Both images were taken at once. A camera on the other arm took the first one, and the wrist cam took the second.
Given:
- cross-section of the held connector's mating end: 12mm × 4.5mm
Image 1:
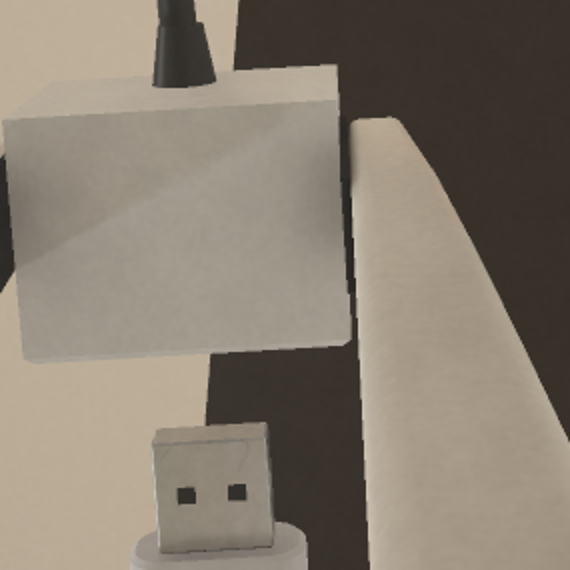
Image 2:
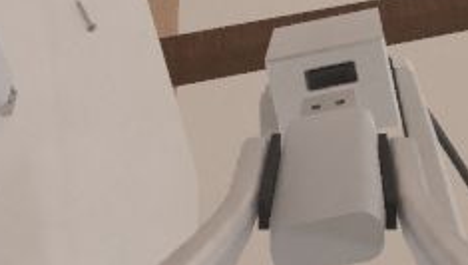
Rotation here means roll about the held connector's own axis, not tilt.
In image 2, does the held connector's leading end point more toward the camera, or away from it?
away
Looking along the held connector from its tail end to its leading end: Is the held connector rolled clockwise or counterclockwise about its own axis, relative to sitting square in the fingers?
counterclockwise
